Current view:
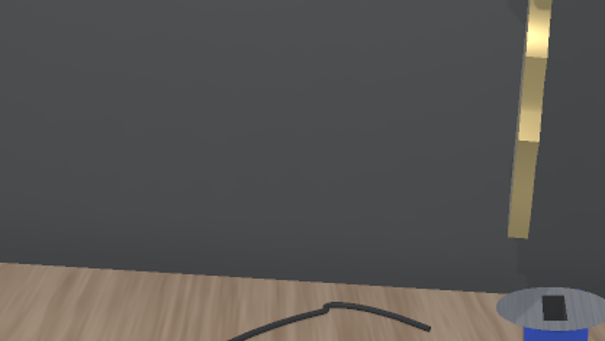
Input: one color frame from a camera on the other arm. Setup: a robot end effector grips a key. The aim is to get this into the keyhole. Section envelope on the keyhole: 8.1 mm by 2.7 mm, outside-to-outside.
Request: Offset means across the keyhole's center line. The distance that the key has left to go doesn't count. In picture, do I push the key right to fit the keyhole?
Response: Yes
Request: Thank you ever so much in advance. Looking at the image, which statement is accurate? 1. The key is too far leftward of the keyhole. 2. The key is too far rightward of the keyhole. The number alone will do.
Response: 1
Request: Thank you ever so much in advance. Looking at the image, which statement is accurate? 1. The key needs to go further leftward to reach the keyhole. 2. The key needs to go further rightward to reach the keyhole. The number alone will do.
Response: 2
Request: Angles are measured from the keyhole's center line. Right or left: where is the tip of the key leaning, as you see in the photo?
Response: left
